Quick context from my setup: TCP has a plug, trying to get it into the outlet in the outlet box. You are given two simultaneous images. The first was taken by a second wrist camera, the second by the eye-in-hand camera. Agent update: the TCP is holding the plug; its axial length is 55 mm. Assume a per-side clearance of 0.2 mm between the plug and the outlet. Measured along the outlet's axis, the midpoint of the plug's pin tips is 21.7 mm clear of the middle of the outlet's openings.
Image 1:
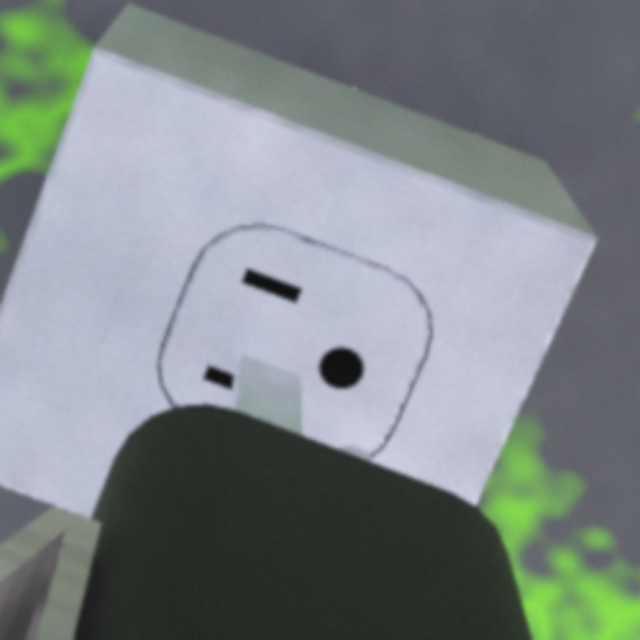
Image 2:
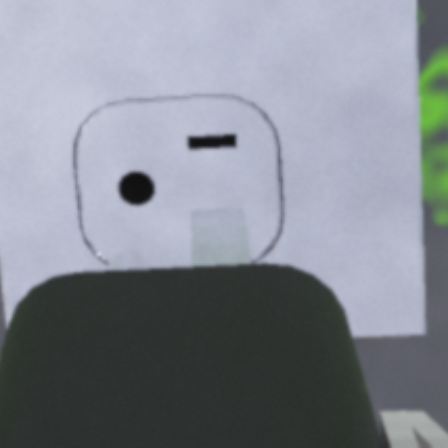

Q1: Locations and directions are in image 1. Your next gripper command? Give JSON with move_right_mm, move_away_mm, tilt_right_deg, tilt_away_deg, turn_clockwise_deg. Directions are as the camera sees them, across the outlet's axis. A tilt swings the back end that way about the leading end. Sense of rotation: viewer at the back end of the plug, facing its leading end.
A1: {"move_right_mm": 0.0, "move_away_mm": -0.1, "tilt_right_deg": 0, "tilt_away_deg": 0, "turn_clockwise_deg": 0}
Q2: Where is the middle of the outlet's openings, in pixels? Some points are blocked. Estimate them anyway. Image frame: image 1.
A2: (293,350)
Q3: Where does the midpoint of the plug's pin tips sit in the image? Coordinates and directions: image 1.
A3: (293,444)
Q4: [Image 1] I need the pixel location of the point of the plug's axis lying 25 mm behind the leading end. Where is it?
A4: (293,598)
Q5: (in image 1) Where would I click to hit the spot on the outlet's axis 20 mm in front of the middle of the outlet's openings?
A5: (294,435)
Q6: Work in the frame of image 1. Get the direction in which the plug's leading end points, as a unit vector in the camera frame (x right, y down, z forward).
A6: [0.07, -0.17, 0.98]
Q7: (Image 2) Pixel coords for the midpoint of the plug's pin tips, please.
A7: (177,264)
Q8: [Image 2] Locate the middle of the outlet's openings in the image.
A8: (178,186)
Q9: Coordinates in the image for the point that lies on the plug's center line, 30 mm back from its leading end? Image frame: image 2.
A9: (178,429)
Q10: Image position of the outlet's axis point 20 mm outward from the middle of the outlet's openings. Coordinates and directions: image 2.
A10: (178,257)
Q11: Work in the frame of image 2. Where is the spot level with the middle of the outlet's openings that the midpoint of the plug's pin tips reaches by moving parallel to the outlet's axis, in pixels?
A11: (178,185)
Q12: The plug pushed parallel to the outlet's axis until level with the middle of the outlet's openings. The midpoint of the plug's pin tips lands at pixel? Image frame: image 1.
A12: (293,350)
